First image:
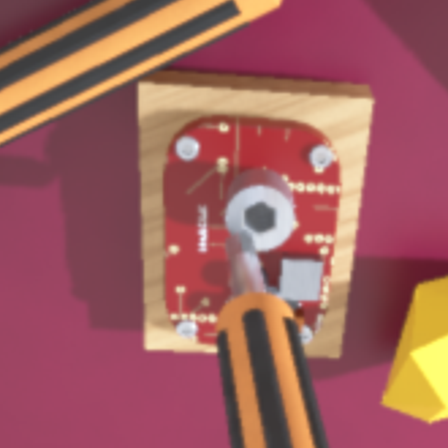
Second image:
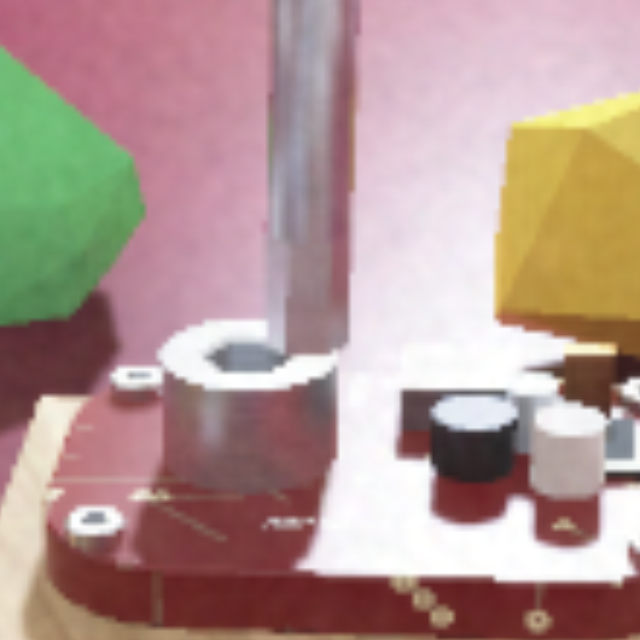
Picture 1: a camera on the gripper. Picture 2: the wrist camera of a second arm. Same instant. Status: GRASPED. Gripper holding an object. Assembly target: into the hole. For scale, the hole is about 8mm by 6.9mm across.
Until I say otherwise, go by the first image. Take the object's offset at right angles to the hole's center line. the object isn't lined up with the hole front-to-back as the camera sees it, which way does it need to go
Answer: forward, toward the camera
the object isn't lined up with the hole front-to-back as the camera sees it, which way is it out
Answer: back, away from the camera
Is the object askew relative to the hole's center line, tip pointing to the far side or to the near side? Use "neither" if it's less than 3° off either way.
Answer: neither
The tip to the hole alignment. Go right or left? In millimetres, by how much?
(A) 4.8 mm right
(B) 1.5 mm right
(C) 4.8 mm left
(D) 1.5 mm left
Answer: A
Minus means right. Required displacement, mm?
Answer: -4.8 mm
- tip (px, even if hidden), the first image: (239, 244)
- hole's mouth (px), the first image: (260, 219)
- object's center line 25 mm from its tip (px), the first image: (251, 304)
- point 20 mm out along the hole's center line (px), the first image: (261, 262)
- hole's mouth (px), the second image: (248, 353)
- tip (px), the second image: (305, 349)
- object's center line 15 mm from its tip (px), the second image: (310, 171)
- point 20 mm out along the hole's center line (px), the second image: (246, 127)
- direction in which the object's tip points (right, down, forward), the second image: [-0.02, 0.88, 0.47]
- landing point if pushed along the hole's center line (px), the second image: (305, 376)
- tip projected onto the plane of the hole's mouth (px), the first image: (239, 239)
